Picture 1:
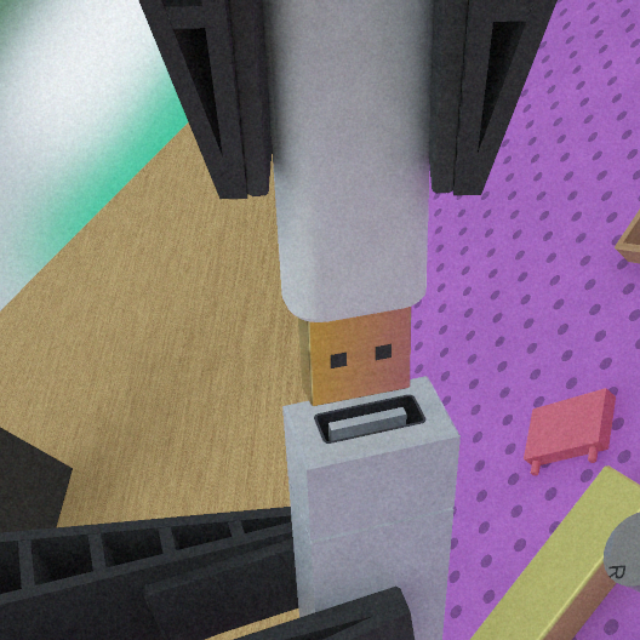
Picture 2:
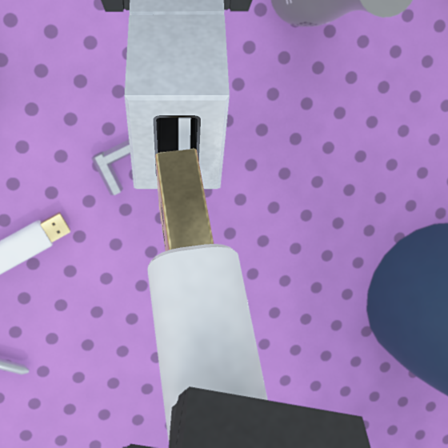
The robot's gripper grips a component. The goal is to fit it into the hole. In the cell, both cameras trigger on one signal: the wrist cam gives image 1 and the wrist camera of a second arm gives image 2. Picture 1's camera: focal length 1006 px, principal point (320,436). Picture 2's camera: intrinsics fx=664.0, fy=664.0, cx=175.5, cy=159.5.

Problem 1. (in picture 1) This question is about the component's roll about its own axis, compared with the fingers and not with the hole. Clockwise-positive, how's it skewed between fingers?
-17°
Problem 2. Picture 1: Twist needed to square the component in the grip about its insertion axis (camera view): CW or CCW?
CW
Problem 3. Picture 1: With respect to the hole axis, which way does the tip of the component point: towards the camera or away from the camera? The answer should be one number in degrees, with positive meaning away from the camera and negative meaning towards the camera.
-8
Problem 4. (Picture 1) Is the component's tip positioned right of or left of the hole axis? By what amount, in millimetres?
1.6 mm left
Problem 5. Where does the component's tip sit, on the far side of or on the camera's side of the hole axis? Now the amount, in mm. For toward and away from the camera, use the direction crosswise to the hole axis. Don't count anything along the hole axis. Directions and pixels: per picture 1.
0.6 mm to the camera's side
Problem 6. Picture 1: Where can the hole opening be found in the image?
(369,418)
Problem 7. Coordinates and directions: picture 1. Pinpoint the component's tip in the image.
(355,388)
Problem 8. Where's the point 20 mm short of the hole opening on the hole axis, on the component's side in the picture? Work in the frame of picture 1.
(369,282)
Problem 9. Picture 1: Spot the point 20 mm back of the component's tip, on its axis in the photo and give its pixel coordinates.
(352,229)
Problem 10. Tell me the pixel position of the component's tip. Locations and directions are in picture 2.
(176,178)
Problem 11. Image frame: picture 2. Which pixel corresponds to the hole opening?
(177,148)
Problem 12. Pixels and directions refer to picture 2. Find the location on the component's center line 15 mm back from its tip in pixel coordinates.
(196,302)
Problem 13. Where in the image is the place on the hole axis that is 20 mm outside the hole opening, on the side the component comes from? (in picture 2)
(177,305)
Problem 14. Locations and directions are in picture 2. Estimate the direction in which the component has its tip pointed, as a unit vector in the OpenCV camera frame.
[-0.14, -0.83, 0.54]
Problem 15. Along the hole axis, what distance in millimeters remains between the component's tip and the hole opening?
5.4 mm
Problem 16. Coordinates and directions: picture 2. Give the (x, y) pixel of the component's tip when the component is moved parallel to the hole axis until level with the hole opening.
(176,140)
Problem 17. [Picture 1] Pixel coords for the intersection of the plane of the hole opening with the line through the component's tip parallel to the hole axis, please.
(356,421)
